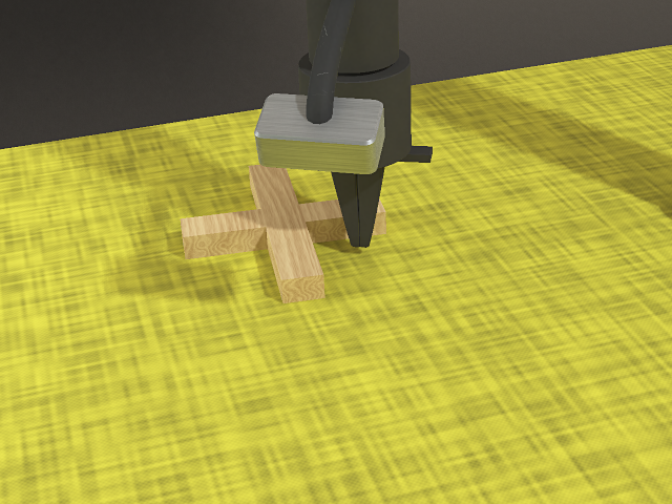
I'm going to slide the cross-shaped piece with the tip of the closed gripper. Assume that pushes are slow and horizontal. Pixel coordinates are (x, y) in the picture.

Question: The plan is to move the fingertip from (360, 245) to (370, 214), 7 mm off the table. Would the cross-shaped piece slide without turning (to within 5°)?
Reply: No
